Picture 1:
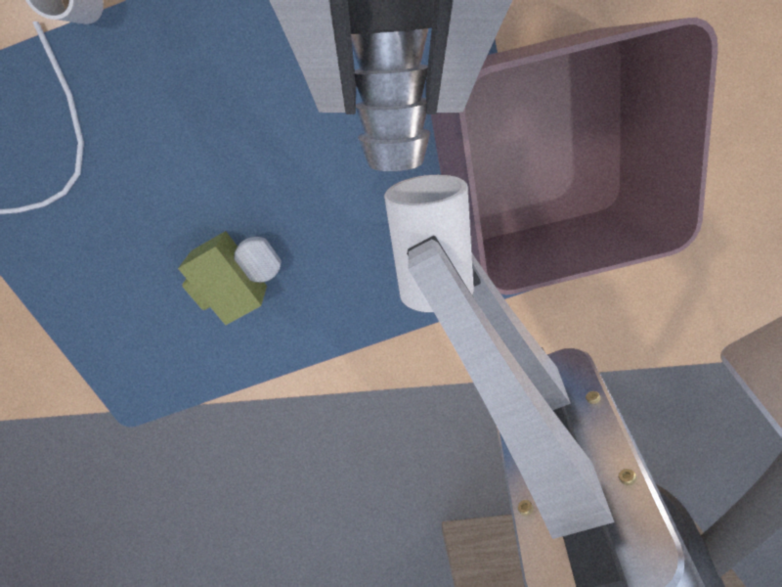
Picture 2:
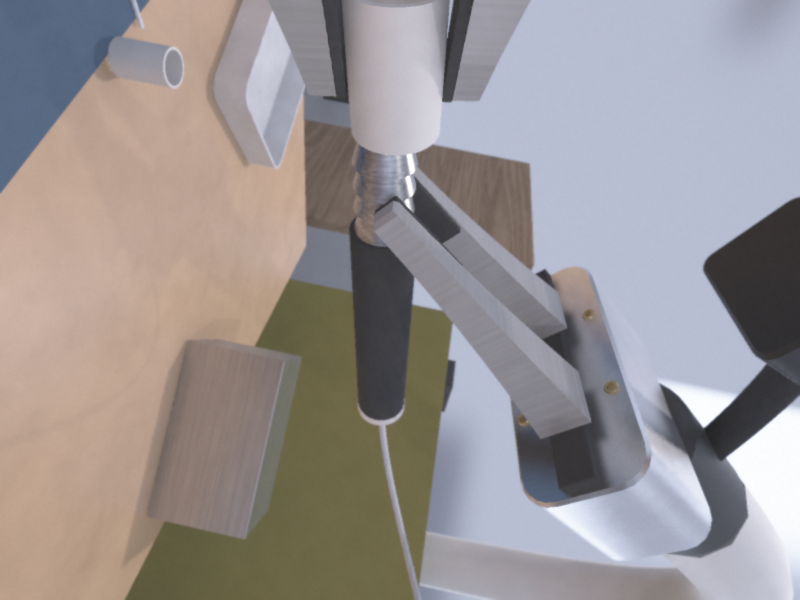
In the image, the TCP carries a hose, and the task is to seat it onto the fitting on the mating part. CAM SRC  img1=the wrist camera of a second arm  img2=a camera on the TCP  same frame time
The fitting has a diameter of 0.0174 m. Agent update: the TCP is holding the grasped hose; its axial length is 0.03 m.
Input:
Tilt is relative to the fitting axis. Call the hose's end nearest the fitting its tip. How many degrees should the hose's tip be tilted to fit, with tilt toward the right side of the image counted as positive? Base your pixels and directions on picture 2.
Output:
-1.7°
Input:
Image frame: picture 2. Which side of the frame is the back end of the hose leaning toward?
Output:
Left
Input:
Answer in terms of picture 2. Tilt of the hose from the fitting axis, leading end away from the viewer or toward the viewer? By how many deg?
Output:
4.4° away
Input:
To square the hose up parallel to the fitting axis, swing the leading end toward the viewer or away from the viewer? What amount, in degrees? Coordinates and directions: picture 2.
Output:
4.4° toward
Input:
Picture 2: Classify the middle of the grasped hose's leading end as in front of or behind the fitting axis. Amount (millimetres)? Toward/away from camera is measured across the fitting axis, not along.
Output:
7.2 mm in front
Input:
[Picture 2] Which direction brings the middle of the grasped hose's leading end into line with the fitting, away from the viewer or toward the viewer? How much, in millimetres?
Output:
7.2 mm away
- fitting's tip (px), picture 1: (395, 163)
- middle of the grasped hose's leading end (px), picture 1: (425, 189)
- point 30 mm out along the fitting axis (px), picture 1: (402, 270)
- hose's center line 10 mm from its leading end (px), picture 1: (429, 225)
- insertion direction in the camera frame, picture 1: [-0.06, -0.86, -0.51]
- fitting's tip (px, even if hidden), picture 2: (385, 138)
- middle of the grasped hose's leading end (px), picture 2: (395, 130)
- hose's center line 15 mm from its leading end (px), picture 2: (395, 66)
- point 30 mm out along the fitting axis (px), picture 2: (387, 5)
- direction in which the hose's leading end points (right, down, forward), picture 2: [-0.01, 0.62, 0.78]
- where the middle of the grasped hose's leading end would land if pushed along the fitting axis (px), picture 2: (394, 153)
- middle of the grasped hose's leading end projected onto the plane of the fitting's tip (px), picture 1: (424, 164)
